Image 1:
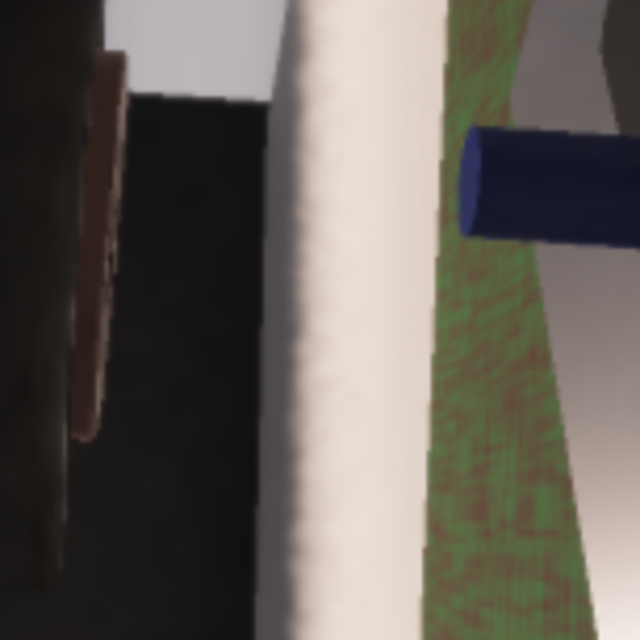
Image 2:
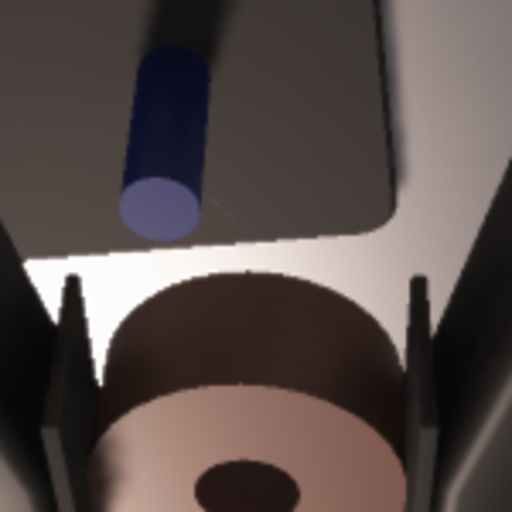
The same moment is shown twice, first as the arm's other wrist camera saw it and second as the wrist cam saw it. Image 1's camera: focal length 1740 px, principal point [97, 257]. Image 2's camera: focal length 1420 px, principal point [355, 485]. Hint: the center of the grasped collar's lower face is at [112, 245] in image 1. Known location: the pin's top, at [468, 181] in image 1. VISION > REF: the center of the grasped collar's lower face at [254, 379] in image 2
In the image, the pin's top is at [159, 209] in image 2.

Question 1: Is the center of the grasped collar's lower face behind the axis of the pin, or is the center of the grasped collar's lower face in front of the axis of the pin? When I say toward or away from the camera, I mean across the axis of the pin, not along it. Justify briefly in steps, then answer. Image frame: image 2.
Image 2: leading end at [254, 379], pin at [159, 209]
Image 1: leading end at [112, 245], pin at [468, 181]
Let g be the gap along the axis, d the offset away from image 2's camera, and s the offset to the right in image 2
s ≈ 11.3 mm
In image 2 it looks 15.5 mm out along the axis: 0.65 g + 0.76 d - 0.04 s = 15.5
In image 1 it looks 26.7 mm out along the axis: 0.98 g + 0.15 d - 0.11 s = 26.7
Solving: g = 29.1 mm, d = -3.9 mm
=> in front

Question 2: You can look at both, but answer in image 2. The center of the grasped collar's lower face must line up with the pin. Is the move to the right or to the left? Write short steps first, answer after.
Leading end at [254, 379], pin at [159, 209]
Gap along the axis ≈ 29.0 mm
Pushed straight on, it lands at [261, 192]
Its miss has a component of 100.0 px to the right
Scale that way ≈ 8.82 px/mm
Offset = 100.0 / 8.82 = 11.3 mm
=> left
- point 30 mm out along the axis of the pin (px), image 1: [108, 156]
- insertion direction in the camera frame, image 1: [1.00, 0.07, -0.02]
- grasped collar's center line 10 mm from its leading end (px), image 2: [249, 455]
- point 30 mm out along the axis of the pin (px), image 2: [139, 404]
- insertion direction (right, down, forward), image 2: [-0.02, -0.78, 0.63]
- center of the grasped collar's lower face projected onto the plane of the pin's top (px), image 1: [484, 272]
